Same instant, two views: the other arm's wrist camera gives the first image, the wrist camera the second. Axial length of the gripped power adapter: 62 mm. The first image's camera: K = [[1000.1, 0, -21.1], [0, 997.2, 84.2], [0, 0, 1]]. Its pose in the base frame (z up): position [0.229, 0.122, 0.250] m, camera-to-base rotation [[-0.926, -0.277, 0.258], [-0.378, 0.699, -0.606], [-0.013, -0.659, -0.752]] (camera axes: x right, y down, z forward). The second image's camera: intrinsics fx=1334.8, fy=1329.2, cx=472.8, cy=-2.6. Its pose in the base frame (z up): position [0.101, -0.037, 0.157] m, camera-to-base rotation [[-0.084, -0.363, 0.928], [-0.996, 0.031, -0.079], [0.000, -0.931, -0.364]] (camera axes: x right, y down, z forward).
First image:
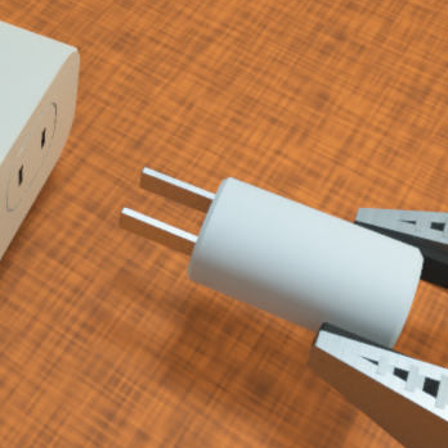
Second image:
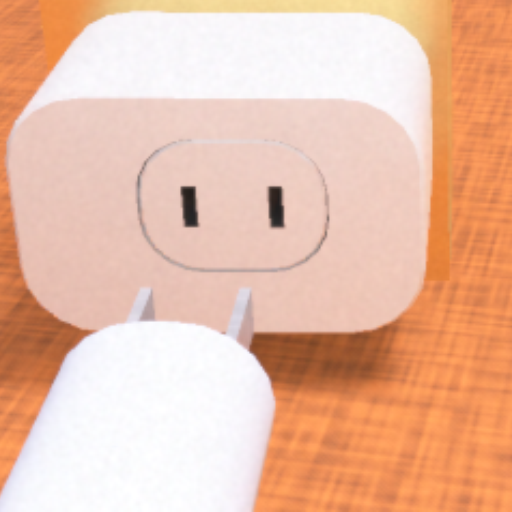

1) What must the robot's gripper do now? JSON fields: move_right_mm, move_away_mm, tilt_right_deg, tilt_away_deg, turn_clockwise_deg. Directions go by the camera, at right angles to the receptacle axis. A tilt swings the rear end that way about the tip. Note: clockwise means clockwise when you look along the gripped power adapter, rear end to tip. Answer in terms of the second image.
{"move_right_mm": 0.1, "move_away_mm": 0.0, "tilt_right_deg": 0, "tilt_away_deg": 0, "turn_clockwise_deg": 0}
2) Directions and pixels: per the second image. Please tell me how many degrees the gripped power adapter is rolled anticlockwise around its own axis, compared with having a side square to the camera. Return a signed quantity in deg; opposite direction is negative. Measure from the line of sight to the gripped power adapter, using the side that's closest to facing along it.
+20
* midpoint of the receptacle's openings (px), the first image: [32, 157]
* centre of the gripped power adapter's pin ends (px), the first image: [130, 196]
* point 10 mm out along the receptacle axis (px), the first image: [70, 172]
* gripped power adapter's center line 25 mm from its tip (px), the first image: [234, 238]
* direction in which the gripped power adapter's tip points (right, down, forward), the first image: [-0.89, -0.34, 0.31]
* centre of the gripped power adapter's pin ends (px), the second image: [198, 307]
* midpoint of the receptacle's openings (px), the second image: [232, 207]
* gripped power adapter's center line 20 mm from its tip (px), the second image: [163, 407]
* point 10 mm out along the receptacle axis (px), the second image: [220, 243]
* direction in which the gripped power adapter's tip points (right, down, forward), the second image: [0.01, -0.36, 0.93]
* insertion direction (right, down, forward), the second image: [0.00, -0.36, 0.93]
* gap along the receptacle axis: 25 mm
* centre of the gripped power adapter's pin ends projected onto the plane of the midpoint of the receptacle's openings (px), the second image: [232, 207]
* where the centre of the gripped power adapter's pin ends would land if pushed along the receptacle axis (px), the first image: [31, 157]
